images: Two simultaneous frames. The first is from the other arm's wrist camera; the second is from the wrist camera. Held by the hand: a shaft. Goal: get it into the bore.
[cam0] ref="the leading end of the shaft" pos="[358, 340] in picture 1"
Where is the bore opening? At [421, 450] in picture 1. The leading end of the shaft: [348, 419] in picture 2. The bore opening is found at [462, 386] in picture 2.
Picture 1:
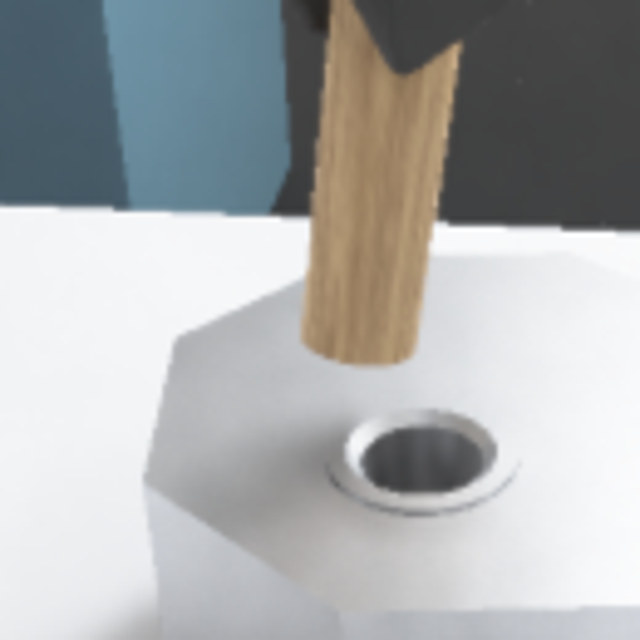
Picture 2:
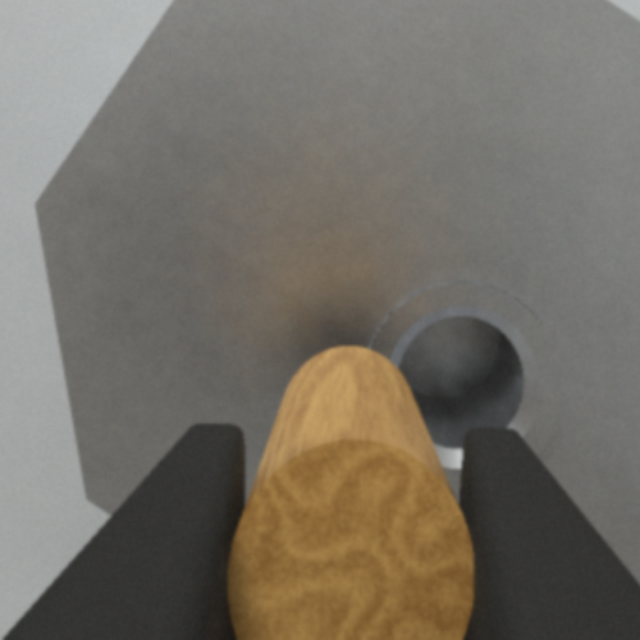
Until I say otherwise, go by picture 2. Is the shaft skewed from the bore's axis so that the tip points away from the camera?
yes
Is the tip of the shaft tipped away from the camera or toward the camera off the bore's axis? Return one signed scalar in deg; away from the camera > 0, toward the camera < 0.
10
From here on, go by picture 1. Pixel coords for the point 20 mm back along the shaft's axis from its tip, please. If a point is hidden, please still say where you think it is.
[376, 189]
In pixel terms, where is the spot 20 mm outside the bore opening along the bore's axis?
[421, 308]
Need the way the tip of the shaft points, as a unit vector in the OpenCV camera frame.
[-0.14, 0.87, 0.48]
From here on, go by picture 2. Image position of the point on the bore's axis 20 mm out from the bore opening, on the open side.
[489, 455]
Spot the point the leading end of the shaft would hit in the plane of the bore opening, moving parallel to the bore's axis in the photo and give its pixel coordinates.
[347, 390]
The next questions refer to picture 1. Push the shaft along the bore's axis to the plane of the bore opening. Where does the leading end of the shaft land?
[360, 400]
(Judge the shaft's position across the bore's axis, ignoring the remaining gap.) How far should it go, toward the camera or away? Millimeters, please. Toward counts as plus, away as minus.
+11 mm
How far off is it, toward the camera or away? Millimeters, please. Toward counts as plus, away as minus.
-11 mm
